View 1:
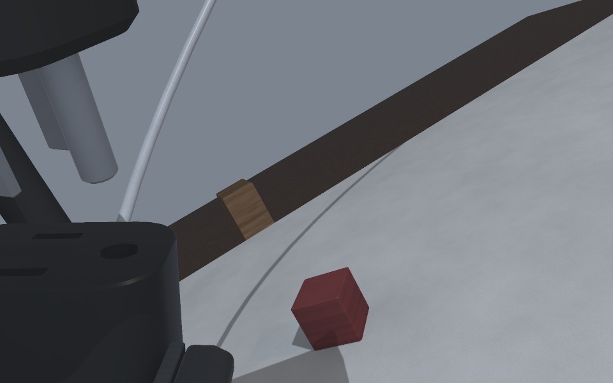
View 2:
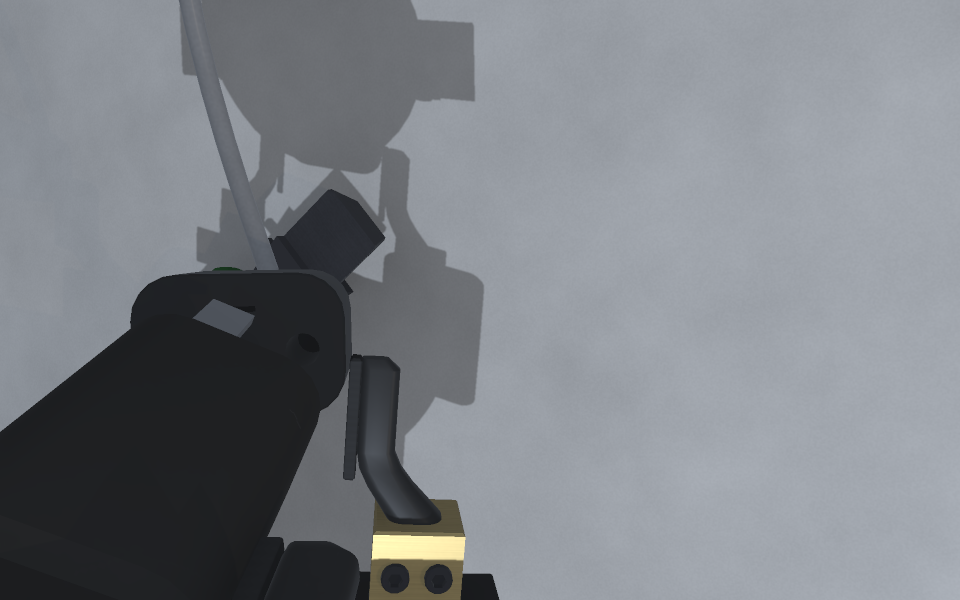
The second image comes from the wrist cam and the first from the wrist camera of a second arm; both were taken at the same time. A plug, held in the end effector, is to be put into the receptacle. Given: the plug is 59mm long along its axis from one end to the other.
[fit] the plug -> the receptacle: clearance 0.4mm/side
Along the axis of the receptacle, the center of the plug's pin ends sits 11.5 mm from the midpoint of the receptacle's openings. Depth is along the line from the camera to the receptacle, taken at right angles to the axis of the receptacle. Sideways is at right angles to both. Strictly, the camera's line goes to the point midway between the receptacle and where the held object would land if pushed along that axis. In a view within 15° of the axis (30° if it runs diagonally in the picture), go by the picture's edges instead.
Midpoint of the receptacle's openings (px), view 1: [76, 251]
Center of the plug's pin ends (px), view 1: [66, 172]
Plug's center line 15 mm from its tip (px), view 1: [20, 64]
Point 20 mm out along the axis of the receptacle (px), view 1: [59, 110]
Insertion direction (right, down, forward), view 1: [-0.02, 0.96, 0.28]
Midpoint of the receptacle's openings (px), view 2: [266, 350]
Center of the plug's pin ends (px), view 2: [252, 360]
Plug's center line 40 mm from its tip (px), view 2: [130, 522]
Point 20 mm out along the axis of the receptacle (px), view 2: [242, 370]
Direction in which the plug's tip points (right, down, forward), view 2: [0.02, -0.33, 0.94]
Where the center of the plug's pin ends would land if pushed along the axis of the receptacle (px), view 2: [265, 349]
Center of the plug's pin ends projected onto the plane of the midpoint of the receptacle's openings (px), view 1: [76, 251]
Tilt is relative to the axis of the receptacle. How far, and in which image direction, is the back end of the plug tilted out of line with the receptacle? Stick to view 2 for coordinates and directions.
7.6° to the left
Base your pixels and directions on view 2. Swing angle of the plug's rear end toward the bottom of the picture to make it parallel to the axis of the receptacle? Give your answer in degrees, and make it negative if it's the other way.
-15.2
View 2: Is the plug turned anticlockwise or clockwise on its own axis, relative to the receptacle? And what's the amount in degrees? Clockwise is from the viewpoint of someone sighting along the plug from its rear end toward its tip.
Clockwise, 24.4°
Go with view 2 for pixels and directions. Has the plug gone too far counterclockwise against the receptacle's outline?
No
